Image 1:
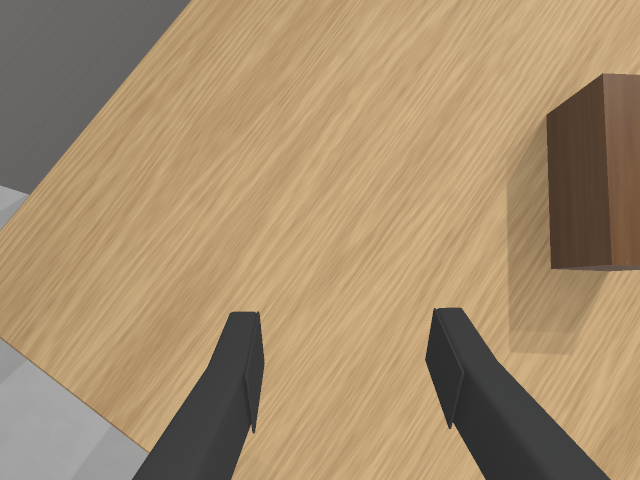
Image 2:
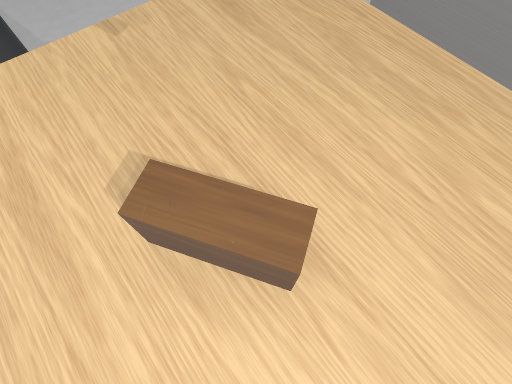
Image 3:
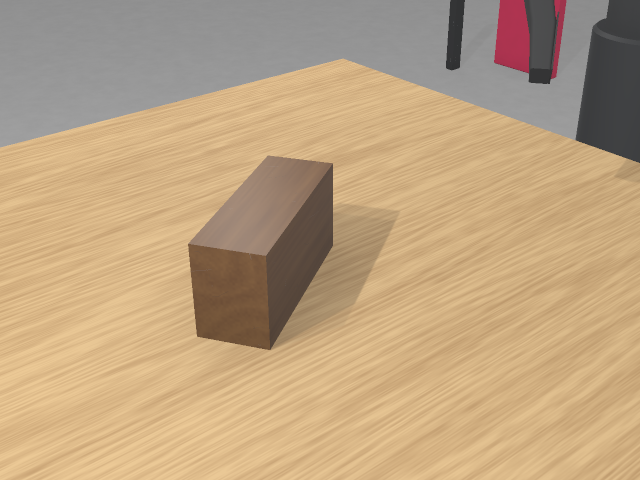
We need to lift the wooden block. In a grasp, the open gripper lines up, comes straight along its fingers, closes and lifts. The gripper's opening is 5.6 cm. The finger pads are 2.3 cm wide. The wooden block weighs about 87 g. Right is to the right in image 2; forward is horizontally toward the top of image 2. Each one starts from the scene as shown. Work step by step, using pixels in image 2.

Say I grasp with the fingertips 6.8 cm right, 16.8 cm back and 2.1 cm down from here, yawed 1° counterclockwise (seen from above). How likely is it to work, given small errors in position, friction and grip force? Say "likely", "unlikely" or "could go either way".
Open fingertips: (293, 278) and (317, 155)
Their height above the table: 6.8 cm
Way in: clear.
Between the pads: nothing. They close 1.9 cm short of it.
Answer: unlikely

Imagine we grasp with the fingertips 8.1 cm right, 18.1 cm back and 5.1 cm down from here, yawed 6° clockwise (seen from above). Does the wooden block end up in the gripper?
Open fingertips: (309, 318) and (341, 209)
Their height above the table: 3.8 cm
Way in: clear.
The fingers overlap it by 1.8 cm from their tips.
Width at the pads: 3.3 cm
Once gripped, the pads press on it head-on.
Weight: about 87 g
Center of mass: (222, 227)
The pads can hold that.
Answer: Yes.
